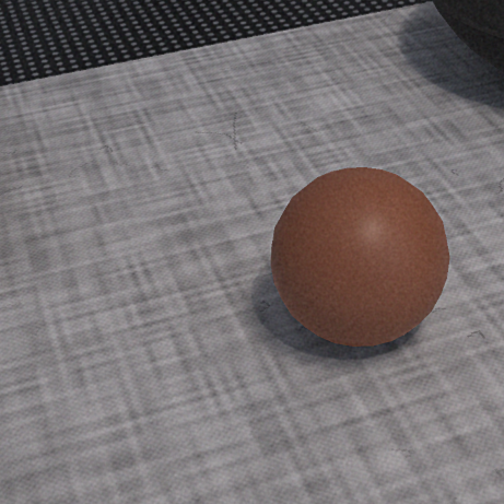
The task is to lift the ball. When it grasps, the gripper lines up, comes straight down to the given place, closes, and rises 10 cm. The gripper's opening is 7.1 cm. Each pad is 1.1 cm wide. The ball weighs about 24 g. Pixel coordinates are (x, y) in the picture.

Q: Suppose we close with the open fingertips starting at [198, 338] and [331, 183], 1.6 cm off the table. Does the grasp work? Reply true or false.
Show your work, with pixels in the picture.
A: Way in: clear.
The fingers overlap it by 1.6 cm from their tips.
They meet a corner or a slope.
That's too steep for friction to hold.
Answer: false
